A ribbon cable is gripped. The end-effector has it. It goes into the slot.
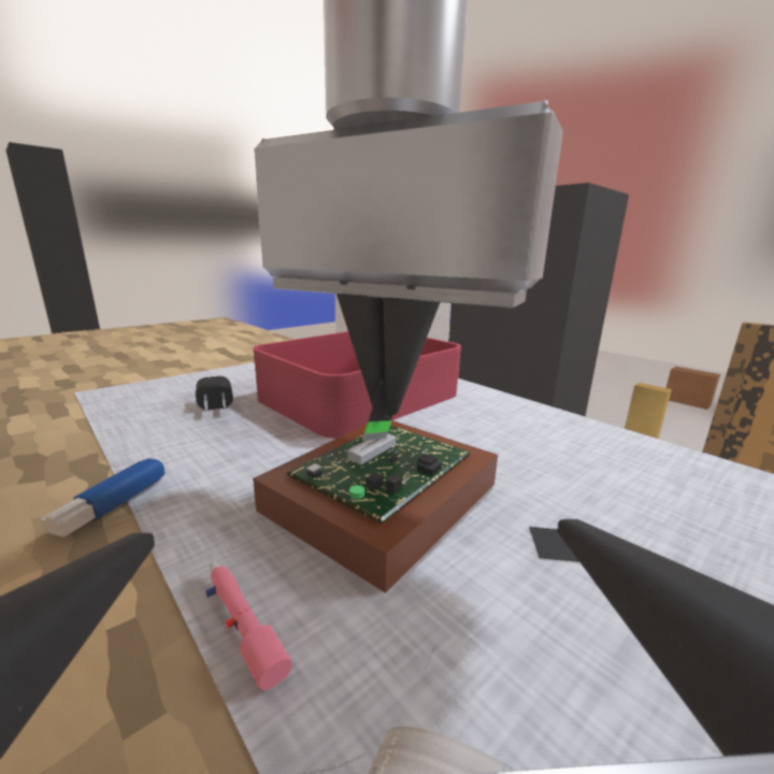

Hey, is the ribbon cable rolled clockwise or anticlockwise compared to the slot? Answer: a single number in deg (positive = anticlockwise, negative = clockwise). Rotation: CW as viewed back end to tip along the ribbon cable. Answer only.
2
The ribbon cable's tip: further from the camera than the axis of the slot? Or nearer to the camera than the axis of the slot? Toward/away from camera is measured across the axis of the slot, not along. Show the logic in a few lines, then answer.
Tip at (374, 439), slot at (372, 443)
Gap along the axis ≈ 3.3 mm
Pushed straight in, it lands at (374, 445)
Its miss has a component of 2.0 px nearer to the camera
Scale that way ≈ 0.85 px/mm
Offset = 2.0 / 0.85 = 2.4 mm
Answer: nearer
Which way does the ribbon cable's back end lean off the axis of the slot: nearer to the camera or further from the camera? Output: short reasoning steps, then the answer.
Tip at (374, 439)
20 mm back along its center line: (385, 403)
If it were straight, that would be at (375, 403)
The difference has a component of 2.4 px further from the camera
At about 0.7 px/mm, that's 2.4 / 0.7 = 3.4 mm
Its back end leans asin(3.4 / 20) = 10° that way, so its tip points nearer to the camera
Answer: further
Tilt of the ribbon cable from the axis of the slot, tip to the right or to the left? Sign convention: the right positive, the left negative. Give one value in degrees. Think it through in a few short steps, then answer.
Tip at (374, 439)
20 mm back along its center line: (385, 403)
If it were straight, that would be at (375, 403)
The difference has a component of 10.4 px to the right
At about 1.96 px/mm, that's 10.4 / 1.96 = 5.3 mm
Its back end leans asin(5.3 / 20) = 15° that way, so its tip points to the left
Answer: -15
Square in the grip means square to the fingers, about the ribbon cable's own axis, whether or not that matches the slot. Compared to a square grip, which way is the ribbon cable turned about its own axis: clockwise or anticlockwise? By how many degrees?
6° clockwise
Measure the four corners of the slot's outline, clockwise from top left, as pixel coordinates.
(358, 449), (384, 435), (386, 436), (360, 450)
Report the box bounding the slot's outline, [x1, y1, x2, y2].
[358, 435, 386, 450]
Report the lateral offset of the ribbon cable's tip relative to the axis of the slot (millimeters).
2.6
